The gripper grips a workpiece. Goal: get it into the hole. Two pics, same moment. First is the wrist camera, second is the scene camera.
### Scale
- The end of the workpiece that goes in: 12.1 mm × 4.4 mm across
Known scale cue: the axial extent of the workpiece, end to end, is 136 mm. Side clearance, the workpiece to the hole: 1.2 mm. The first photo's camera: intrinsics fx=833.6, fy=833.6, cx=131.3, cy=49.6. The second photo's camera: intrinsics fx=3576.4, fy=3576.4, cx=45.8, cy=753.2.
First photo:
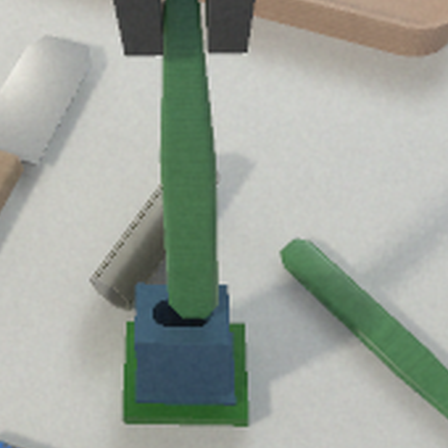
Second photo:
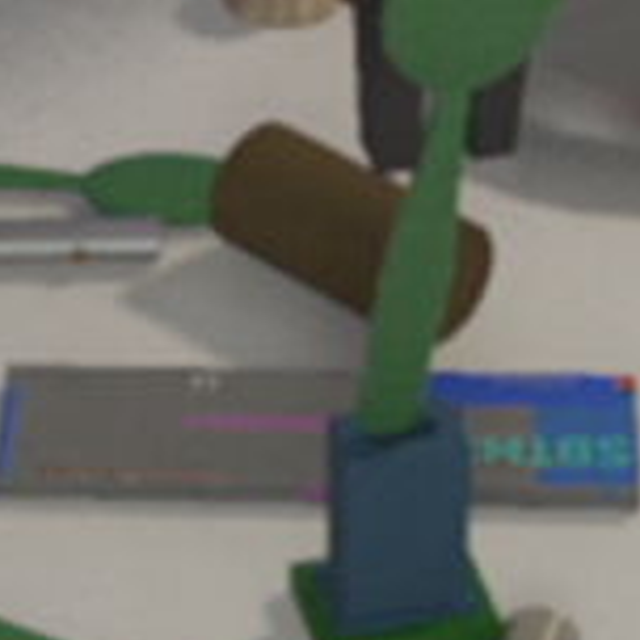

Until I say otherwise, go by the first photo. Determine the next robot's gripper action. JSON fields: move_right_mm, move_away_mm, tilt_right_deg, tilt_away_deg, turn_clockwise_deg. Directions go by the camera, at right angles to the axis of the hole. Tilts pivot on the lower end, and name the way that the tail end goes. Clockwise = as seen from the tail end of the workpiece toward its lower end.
{"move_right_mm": -2.9, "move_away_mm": 0.4, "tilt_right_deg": 0, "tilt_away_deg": -19, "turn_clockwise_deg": -3}
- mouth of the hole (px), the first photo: [181, 313]
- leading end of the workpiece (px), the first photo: [194, 313]
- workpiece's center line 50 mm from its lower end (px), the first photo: [187, 149]
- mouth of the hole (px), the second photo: [399, 429]
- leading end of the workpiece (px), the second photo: [383, 428]
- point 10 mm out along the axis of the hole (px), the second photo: [400, 385]
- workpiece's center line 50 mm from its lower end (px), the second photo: [418, 260]
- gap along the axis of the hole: 1 mm
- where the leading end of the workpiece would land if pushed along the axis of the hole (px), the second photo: [383, 431]
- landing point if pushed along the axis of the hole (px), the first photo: [194, 314]
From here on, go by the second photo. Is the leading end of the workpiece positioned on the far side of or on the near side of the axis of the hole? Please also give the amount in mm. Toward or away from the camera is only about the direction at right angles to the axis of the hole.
near side, 1 mm
